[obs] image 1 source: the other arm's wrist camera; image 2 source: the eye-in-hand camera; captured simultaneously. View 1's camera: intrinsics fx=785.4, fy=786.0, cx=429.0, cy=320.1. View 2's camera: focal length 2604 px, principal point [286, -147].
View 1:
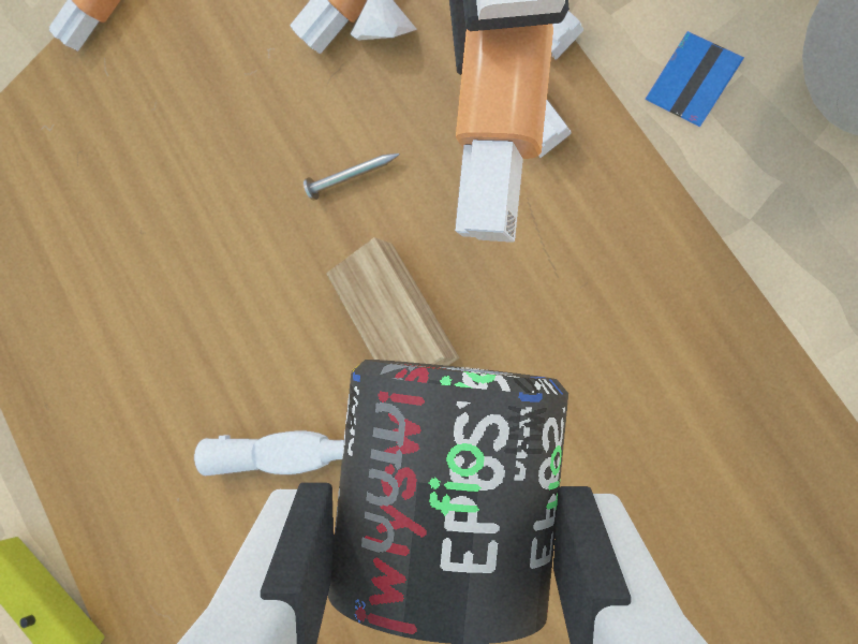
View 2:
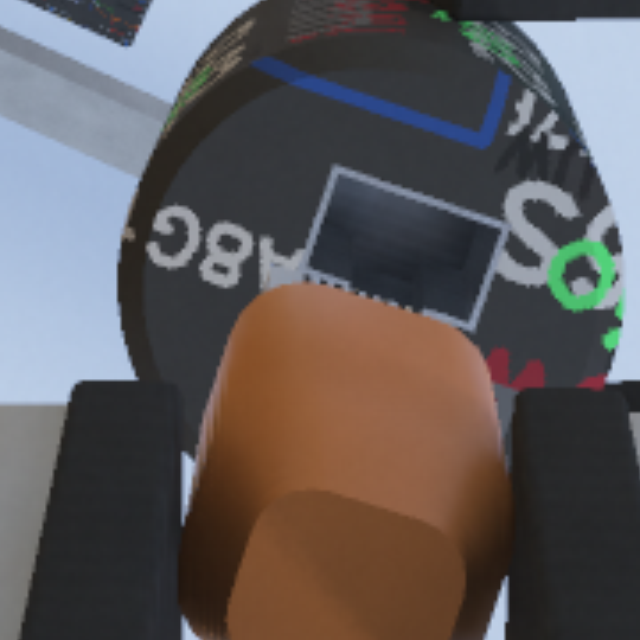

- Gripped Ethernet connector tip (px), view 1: [490, 236]
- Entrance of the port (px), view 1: [481, 371]
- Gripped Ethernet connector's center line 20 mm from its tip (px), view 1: [501, 119]
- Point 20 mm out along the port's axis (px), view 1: [493, 250]
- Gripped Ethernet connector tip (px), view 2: [345, 341]
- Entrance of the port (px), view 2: [403, 248]
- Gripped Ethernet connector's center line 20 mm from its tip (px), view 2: [345, 442]
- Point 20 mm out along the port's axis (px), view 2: [406, 323]
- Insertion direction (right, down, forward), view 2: [0.04, -0.08, 1.00]
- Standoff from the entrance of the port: 22.7 mm
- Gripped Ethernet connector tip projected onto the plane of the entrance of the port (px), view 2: [350, 253]
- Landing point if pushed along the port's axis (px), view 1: [476, 370]
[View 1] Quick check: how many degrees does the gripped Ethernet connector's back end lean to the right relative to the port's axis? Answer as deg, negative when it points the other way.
0
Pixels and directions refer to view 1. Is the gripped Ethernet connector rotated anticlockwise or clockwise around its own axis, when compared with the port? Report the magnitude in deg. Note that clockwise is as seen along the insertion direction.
1° anticlockwise
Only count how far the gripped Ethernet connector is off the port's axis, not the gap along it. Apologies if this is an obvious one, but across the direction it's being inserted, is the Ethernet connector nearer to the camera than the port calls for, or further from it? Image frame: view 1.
further
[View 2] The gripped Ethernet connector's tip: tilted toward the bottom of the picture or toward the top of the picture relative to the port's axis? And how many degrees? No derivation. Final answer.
0°
